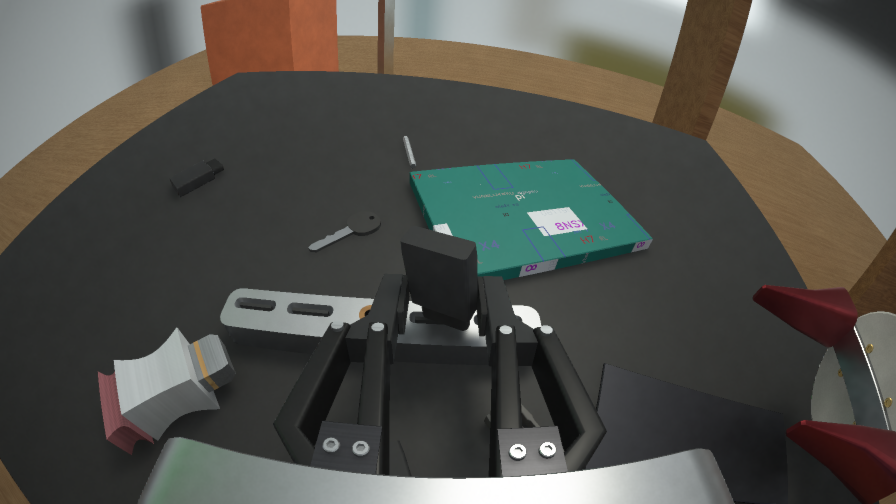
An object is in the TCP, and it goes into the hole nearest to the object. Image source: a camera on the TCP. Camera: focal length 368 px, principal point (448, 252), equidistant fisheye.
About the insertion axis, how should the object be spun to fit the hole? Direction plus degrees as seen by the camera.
CCW 26.1°
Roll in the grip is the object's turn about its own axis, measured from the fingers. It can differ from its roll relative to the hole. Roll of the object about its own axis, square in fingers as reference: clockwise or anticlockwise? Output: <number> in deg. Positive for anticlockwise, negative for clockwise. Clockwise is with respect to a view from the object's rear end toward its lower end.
-25.7
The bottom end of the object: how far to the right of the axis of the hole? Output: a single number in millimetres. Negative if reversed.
5.6
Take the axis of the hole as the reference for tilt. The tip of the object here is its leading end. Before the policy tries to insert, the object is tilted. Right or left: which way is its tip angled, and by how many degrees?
Right, 7.8 degrees
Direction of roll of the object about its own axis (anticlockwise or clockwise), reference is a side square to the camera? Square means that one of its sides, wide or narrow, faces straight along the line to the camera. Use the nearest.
Clockwise
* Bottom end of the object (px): (446, 319)
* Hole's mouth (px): (434, 318)
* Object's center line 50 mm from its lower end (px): (437, 242)
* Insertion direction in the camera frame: [-0.07, 0.73, 0.68]
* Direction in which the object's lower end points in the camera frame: [0.06, 0.73, 0.68]
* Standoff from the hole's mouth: 2.0 mm
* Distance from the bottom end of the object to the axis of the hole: 5.8 mm
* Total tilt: 7.8°
